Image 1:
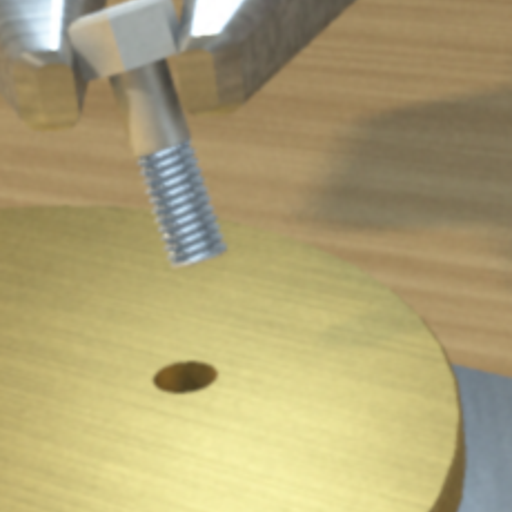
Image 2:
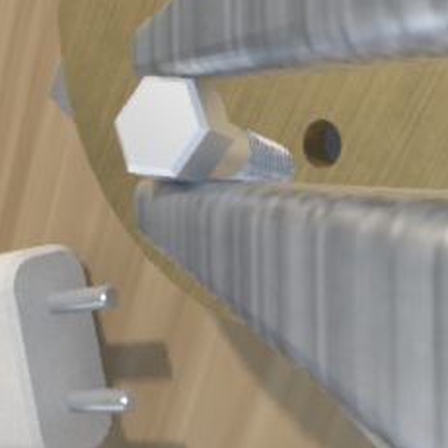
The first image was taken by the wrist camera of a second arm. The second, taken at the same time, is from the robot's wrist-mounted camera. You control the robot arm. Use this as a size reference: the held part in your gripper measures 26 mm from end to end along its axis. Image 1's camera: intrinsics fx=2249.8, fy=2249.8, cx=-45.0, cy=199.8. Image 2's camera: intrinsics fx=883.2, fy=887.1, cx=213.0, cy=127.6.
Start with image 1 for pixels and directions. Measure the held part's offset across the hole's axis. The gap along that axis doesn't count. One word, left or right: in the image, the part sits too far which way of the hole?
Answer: right
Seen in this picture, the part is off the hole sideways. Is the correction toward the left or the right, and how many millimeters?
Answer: Toward the left, 3 mm
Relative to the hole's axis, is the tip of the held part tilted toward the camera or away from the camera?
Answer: toward
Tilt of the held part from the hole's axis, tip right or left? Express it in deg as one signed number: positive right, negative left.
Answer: 10
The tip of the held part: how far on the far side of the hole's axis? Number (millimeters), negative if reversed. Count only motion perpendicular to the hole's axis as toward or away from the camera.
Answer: 2
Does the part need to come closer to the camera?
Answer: Yes.
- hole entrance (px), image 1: (185, 377)
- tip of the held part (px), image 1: (199, 259)
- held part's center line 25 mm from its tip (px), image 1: (119, 12)
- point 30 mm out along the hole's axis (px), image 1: (145, 96)
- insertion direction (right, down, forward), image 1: [0.16, 0.90, 0.41]
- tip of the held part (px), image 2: (272, 169)
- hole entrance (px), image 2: (321, 144)
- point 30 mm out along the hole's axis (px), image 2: (142, 149)
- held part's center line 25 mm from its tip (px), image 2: (159, 125)
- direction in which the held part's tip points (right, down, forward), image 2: [0.48, 0.20, 0.85]
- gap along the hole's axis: 12 mm
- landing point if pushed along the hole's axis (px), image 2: (334, 165)
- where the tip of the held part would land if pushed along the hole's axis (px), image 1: (213, 365)
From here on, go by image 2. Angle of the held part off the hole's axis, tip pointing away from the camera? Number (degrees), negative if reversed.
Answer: 17
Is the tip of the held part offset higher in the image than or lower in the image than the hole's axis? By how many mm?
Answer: lower, 3 mm
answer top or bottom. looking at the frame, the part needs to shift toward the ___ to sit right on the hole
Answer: top
